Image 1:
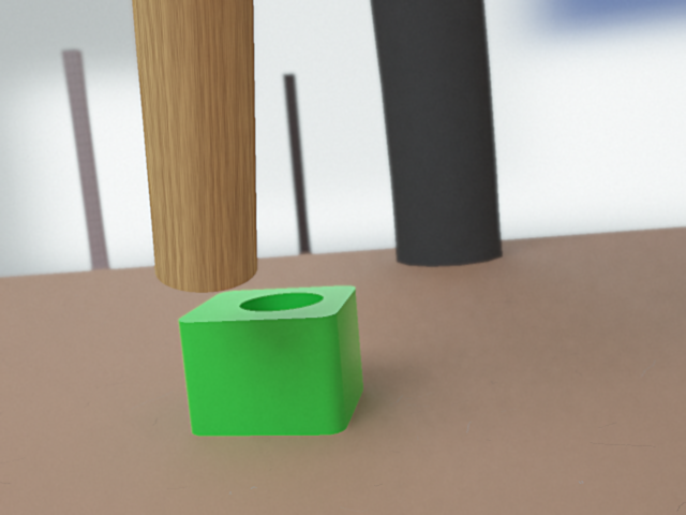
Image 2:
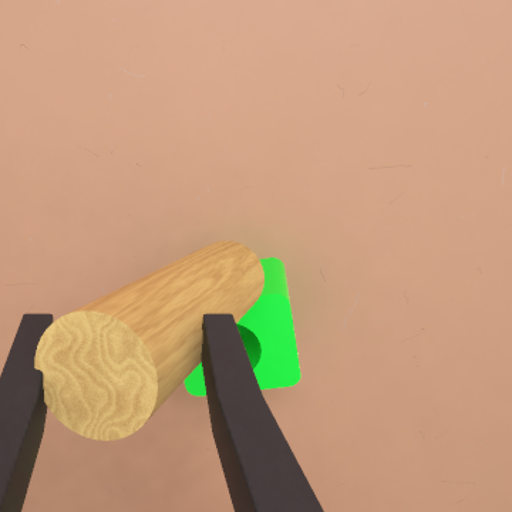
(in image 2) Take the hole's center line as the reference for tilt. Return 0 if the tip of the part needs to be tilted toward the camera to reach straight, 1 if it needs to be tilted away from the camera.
0
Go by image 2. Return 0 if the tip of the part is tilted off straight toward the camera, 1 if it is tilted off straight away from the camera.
1
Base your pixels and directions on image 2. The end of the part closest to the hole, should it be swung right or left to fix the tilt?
It should be swung left.
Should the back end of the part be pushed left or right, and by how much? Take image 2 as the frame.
Right, 13°
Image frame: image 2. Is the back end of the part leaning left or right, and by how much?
Left, 13°
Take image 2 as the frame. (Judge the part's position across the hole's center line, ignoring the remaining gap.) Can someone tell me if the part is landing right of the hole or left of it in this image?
It's landing left of it.
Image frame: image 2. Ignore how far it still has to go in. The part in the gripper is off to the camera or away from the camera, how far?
To the camera, 39.1 mm.
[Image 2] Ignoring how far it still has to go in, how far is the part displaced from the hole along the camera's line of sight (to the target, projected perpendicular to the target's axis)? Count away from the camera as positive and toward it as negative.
-39.1 mm
